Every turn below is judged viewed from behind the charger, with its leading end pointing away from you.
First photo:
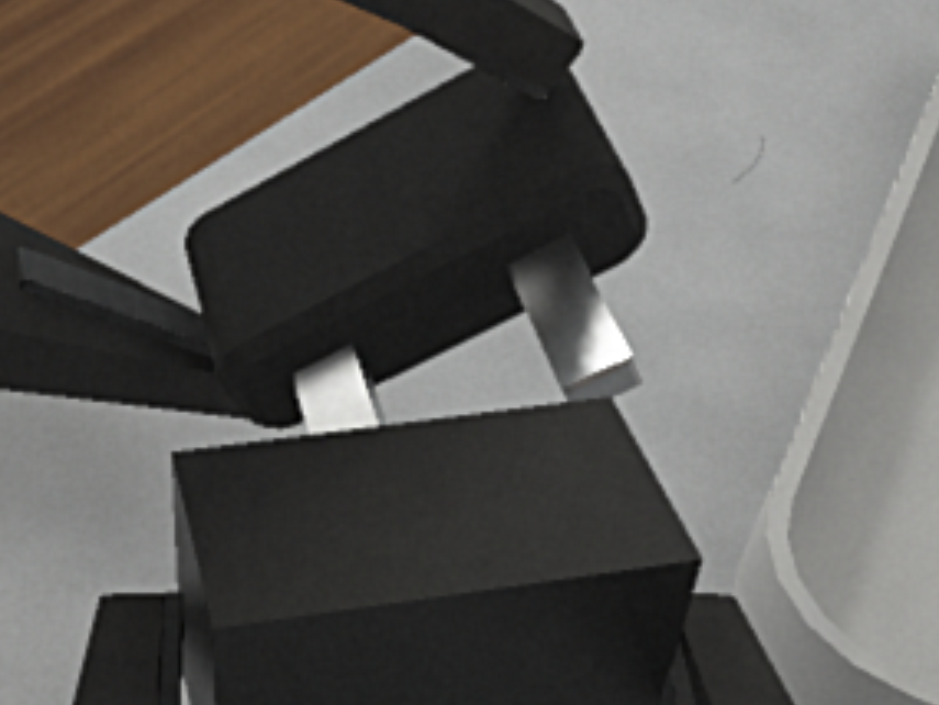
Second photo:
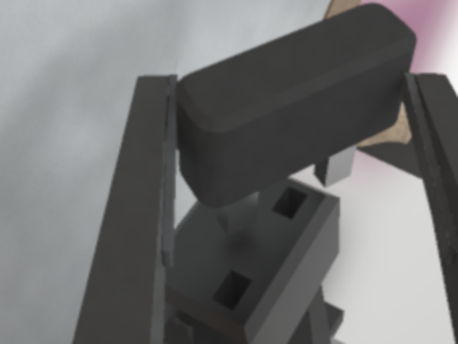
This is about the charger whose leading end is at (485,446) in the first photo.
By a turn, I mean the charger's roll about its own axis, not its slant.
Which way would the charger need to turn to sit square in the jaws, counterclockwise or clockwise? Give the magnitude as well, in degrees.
clockwise, 29°
